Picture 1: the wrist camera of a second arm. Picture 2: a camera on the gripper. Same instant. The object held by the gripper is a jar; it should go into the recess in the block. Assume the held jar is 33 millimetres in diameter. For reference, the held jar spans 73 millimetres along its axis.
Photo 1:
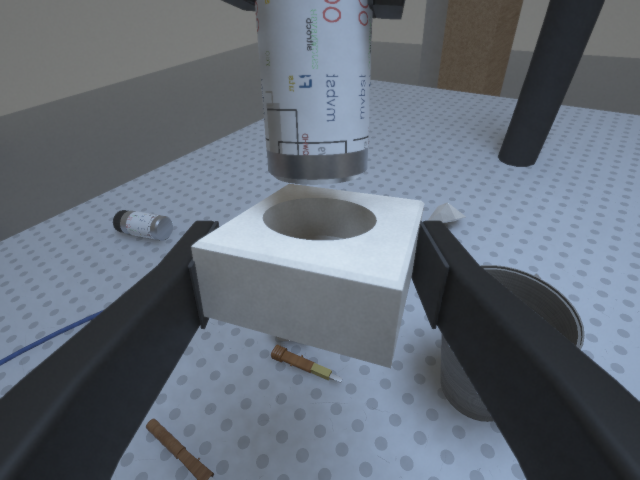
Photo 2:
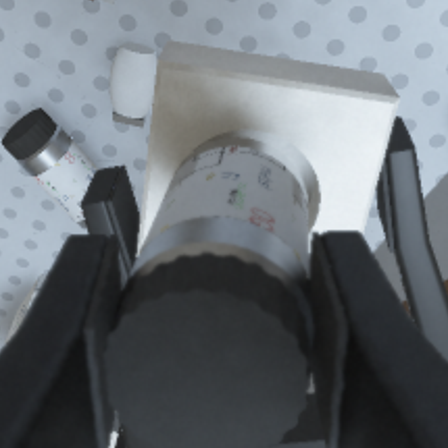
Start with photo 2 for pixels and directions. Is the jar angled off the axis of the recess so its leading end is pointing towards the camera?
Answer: No

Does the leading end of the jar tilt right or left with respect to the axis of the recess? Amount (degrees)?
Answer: Right, 3 degrees

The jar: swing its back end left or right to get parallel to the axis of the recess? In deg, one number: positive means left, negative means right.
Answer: -3

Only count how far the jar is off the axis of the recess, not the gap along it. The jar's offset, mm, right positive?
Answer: -2.1 mm

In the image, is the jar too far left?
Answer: Yes

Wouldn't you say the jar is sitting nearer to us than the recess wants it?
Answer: Yes
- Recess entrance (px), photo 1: (319, 216)
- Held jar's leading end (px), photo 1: (317, 174)
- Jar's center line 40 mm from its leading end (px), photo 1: (314, 38)
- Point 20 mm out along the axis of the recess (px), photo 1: (321, 156)
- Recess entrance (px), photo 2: (246, 201)
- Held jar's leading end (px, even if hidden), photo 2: (237, 201)
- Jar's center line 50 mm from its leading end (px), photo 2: (218, 305)
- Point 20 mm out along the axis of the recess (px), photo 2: (245, 234)
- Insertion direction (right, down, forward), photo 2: [0.05, -0.47, 0.88]
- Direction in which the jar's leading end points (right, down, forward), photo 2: [0.10, -0.44, 0.89]
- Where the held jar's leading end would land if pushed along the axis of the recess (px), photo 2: (238, 181)
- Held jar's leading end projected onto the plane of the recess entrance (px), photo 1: (317, 210)
